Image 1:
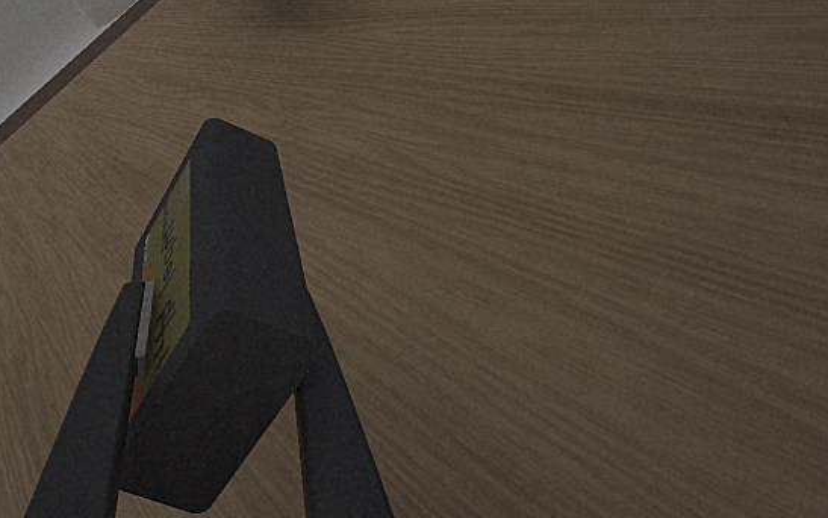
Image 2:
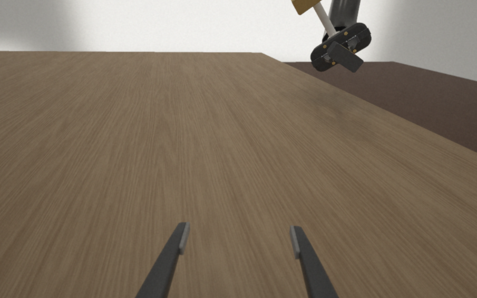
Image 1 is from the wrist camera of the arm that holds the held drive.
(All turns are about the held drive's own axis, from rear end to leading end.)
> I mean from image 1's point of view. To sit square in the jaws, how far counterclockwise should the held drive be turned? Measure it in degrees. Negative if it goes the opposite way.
25
